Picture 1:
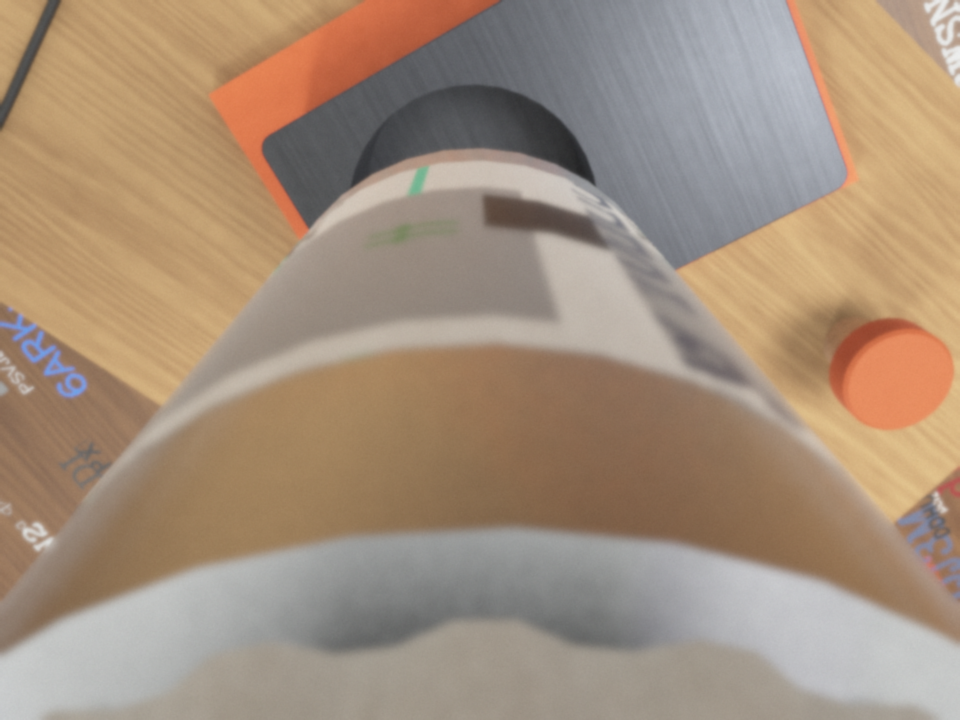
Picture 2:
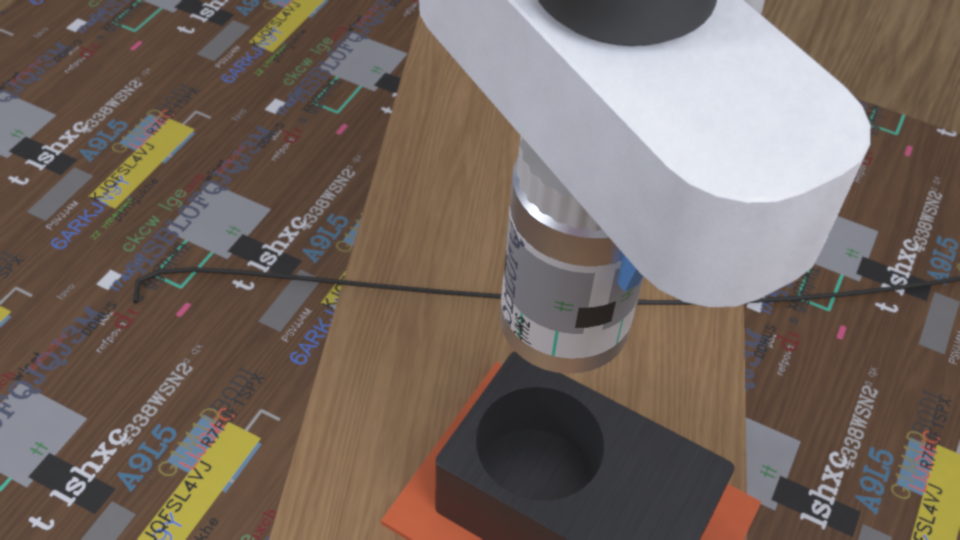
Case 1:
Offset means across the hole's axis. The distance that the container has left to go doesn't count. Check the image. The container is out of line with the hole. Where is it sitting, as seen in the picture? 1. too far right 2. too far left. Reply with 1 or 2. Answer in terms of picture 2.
1
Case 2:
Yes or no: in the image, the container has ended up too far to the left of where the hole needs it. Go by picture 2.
No
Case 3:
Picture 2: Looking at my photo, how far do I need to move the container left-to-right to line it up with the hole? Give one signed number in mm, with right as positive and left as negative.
-1.4 mm
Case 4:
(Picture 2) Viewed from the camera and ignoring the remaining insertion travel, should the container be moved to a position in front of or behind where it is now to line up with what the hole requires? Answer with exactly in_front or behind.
in_front
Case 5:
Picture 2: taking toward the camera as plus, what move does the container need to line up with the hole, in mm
+1.4 mm
